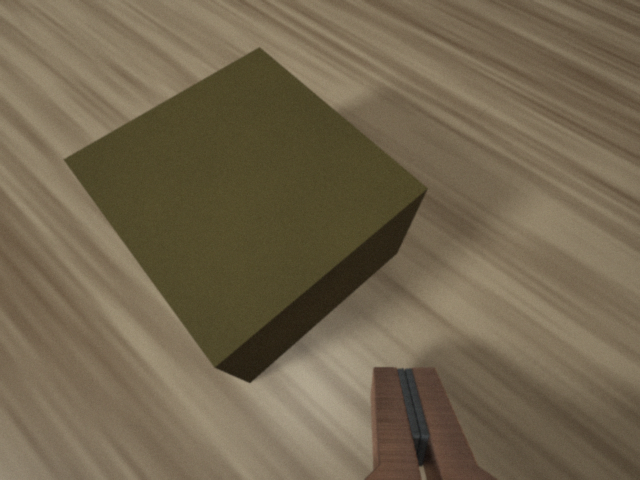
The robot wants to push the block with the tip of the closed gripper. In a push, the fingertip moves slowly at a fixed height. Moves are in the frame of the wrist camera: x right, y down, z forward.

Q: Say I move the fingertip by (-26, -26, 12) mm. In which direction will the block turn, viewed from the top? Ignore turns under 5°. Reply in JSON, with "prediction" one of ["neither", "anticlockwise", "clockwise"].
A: {"prediction": "neither"}

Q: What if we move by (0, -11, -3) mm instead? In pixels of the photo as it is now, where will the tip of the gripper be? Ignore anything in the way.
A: (404, 342)
